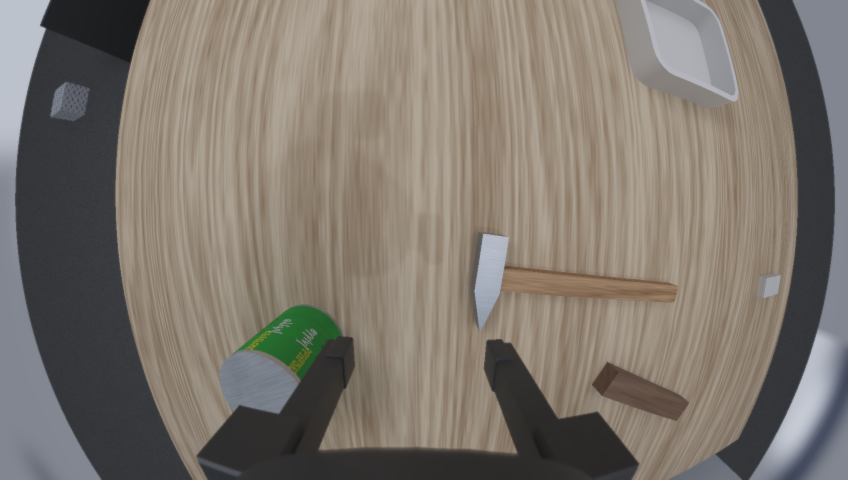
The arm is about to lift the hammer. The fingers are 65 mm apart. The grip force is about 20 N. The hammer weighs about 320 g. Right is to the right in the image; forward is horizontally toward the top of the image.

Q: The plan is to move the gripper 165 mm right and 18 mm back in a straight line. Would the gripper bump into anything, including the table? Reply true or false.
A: false
